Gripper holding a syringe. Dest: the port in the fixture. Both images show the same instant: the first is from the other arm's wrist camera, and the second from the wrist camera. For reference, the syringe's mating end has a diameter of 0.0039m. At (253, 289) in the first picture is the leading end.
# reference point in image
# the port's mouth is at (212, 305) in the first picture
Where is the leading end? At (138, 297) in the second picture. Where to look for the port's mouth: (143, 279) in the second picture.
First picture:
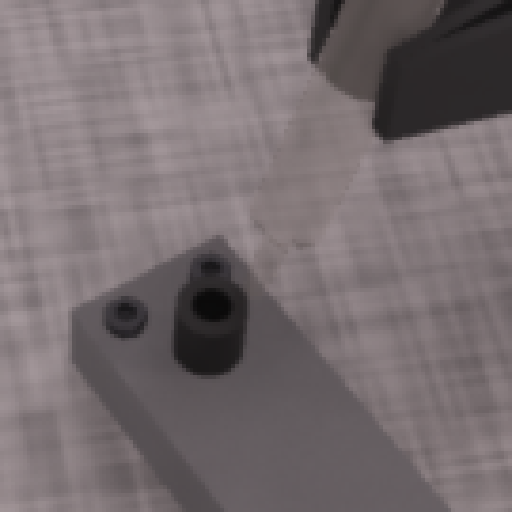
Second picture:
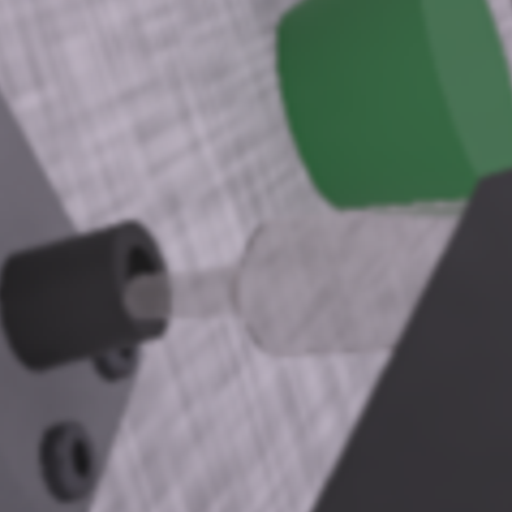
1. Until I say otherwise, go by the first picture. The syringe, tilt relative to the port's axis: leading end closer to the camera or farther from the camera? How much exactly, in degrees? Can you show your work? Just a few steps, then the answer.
Leading end at (253, 289)
30 mm back along its center line: (337, 117)
If it were straight, that would be at (273, 139)
The difference has a component of 37.3 px farther from the camera
At about 6.4 px/mm, that's 37.3 / 6.4 = 5.8 mm
Its back end leans asin(5.8 / 30) = 11° that way, so its leading end points closer to the camera
Final answer: 11° closer
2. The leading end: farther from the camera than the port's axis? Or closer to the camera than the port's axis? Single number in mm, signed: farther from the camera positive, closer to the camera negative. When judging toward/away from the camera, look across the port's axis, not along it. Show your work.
The first picture: leading end at (253, 289), port at (212, 305)
The second picture: leading end at (138, 297), port at (143, 279)
Let g be the gap along the axis, d the offset away from the first picture's camera, and s the offset to the right in the first picture
s ≈ 5.1 mm
In the first picture it looks 2.6 mm out along the axis: 0.58 g + 0.81 d - 0.01 s = 2.6
In the second picture it looks -0.7 mm out along the axis: 0.91 g - 0.06 d - 0.41 s = -0.7
Solving: g = 1.7 mm, d = 2.1 mm
Final answer: 2.1
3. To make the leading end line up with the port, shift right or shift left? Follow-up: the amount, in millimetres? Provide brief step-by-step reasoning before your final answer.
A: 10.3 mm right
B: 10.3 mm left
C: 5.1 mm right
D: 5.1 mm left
Leading end at (253, 289), port at (212, 305)
Gap along the axis ≈ 1.7 mm
Pushed straight in, it lands at (252, 297)
Its miss has a component of 38.5 px right
Scale that way ≈ 7.55 px/mm
Offset = 38.5 / 7.55 = 5.1 mm
Final answer: D
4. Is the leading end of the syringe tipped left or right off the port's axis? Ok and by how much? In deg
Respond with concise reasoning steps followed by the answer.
Leading end at (253, 289)
30 mm back along its center line: (337, 117)
If it were straight, that would be at (273, 139)
The difference has a component of 61.2 px right
At about 8.42 px/mm, that's 61.2 / 8.42 = 7.3 mm
Its back end leans asin(7.3 / 30) = 14° that way, so its leading end points left
Final answer: 14° left
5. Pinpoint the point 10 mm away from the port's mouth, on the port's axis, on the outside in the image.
(217, 259)
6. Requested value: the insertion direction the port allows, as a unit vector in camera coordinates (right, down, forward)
[-0.02, 0.52, 0.85]
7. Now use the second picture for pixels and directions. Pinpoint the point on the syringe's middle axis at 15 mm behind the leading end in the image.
(303, 285)
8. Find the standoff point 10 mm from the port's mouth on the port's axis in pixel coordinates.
(260, 245)
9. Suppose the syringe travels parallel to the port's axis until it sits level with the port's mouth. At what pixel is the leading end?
(118, 303)
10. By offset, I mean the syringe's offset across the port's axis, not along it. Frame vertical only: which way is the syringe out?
Toward the bottom
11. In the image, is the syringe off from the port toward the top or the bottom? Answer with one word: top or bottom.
bottom
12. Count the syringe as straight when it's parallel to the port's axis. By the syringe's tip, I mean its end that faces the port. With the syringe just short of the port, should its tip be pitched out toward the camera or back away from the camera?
Out toward the camera
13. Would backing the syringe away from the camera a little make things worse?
No
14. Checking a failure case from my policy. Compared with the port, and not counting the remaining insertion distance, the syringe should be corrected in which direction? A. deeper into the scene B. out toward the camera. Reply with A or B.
A
